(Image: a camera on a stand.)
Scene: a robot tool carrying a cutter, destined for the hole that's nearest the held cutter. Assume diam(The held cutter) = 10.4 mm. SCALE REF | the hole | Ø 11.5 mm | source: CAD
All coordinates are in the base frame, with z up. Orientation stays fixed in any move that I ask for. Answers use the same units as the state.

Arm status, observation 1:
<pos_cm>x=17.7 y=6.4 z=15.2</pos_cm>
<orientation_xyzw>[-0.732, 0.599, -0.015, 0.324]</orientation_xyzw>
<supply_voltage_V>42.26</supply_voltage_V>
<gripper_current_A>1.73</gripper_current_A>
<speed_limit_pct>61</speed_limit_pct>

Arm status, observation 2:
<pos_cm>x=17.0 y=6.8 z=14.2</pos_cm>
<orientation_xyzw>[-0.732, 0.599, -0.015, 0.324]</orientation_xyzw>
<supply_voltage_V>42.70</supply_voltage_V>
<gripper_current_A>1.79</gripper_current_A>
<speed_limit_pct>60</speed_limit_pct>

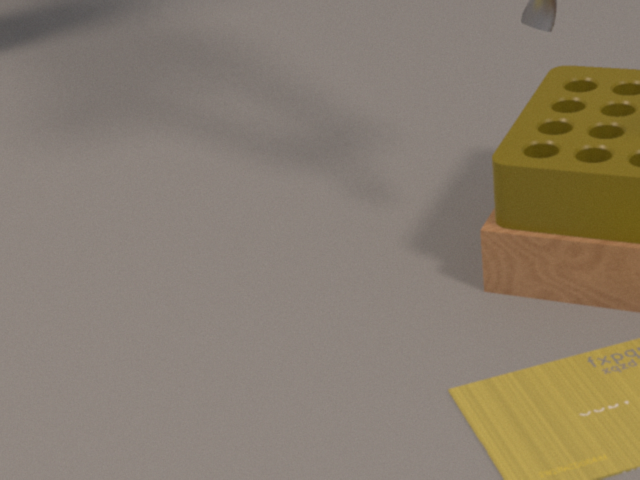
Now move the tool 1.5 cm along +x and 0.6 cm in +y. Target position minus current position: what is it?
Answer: x=1.5 y=0.6 z=0.0
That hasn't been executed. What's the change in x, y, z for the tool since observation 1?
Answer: x=-0.7 y=0.4 z=-1.0
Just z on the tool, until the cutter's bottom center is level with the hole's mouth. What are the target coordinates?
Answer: x=17.0 y=6.8 z=10.1
